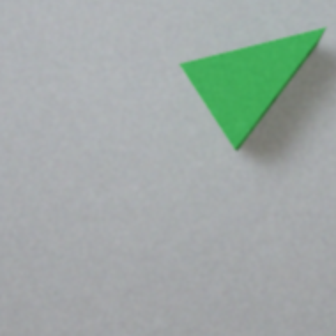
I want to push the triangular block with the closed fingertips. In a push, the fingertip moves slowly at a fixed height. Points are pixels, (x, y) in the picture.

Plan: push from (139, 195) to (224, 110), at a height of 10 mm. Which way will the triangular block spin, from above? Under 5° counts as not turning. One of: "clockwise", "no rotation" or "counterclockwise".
no rotation
